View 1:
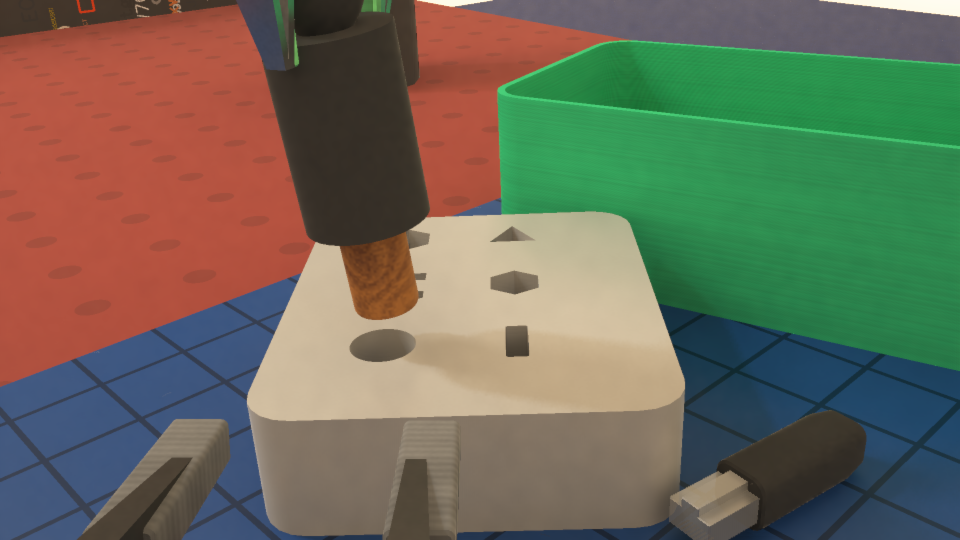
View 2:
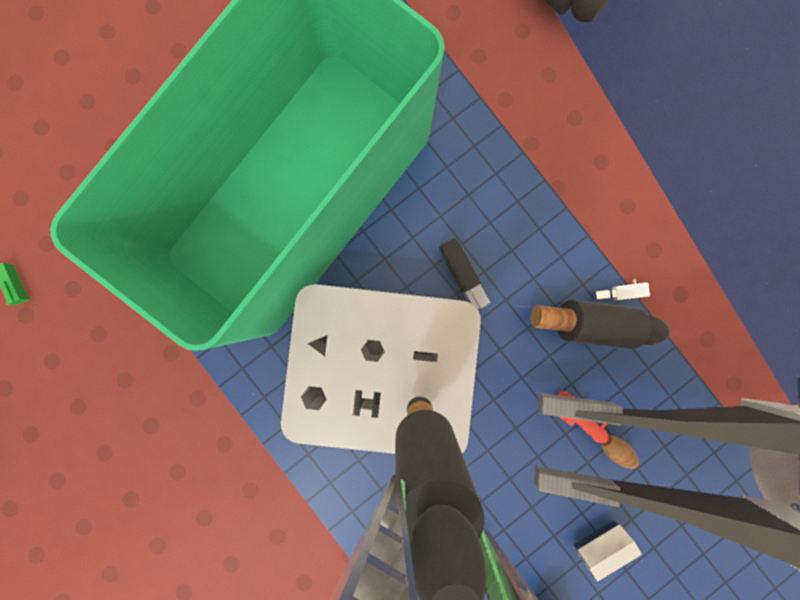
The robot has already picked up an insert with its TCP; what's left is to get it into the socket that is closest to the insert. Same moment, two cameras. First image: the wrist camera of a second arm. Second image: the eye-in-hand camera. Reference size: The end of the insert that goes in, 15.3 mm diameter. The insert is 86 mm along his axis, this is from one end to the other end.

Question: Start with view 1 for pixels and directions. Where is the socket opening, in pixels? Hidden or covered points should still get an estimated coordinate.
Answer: (382, 344)

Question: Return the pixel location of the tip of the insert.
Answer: (387, 304)

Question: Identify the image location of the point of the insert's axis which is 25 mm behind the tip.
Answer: (365, 206)

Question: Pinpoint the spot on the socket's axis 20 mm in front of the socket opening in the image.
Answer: (375, 268)

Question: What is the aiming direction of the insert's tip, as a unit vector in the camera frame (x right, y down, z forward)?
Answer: [0.15, 0.89, 0.44]

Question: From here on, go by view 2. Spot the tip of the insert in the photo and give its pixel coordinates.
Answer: (420, 413)

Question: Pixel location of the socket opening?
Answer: (419, 409)

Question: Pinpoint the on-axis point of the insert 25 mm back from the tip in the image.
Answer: (425, 441)

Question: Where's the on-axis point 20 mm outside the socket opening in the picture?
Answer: (422, 424)

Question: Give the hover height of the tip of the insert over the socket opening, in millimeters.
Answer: 10.5

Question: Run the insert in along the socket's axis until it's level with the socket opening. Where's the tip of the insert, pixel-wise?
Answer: (418, 406)

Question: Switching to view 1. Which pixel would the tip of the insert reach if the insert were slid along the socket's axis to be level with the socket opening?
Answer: (391, 343)

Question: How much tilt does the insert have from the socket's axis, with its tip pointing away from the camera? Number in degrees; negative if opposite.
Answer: 1

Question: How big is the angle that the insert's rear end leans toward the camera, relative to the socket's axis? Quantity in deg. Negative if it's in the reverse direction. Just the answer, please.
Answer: 1

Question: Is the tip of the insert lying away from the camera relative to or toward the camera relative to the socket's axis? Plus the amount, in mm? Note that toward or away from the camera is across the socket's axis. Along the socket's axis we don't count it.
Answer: 0.3 mm away

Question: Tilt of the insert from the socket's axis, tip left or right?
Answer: right

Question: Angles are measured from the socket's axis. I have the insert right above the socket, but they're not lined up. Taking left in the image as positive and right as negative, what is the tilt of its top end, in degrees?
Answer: 6°
